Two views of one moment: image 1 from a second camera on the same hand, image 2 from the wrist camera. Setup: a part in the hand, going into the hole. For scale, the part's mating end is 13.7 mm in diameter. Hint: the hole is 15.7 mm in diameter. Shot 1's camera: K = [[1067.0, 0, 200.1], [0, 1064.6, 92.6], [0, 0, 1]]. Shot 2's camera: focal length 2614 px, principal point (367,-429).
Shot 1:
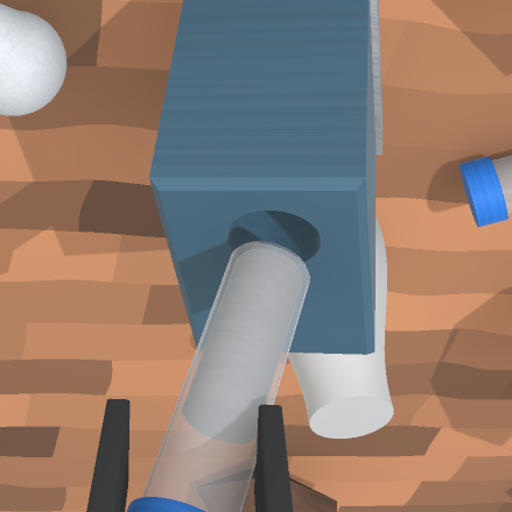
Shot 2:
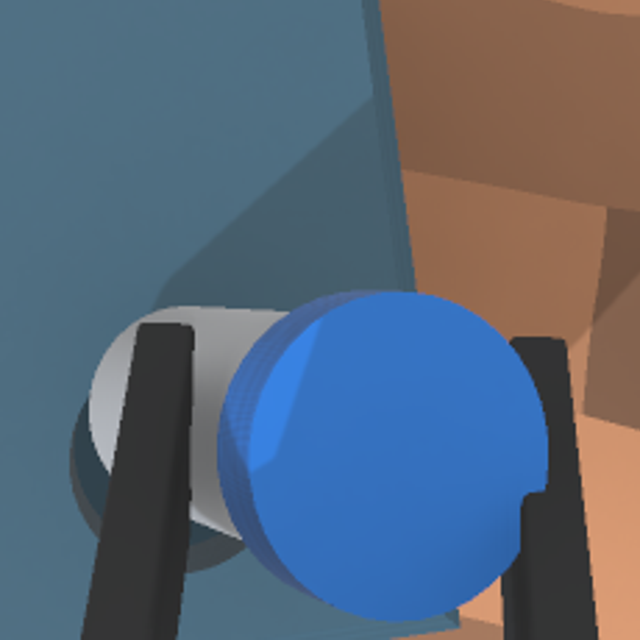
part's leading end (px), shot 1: (271,265)
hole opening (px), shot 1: (273,239)
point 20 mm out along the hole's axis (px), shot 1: (264,345)
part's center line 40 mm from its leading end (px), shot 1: (197,486)
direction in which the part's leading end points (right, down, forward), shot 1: [0.30, -0.68, 0.67]
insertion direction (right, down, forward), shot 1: [0.12, -0.72, 0.68]
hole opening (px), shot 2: (178,457)
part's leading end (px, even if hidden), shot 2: (181,405)
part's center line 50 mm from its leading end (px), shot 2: (382,449)
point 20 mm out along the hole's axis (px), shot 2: (186,471)
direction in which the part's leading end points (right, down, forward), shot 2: [-0.28, 0.25, 0.93]
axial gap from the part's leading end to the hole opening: 2.6 mm
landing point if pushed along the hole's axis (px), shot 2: (180,404)
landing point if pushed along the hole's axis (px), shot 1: (272,252)
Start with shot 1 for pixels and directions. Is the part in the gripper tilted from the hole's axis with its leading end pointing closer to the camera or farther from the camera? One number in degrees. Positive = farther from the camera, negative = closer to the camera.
1
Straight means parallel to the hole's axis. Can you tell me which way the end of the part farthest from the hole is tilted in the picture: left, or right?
Left
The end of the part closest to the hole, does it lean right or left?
It leans right.
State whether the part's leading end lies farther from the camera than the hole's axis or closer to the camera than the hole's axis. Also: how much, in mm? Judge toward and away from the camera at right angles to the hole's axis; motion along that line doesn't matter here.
farther, 3.6 mm
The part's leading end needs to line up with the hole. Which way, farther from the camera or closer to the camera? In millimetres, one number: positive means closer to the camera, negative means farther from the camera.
3.6
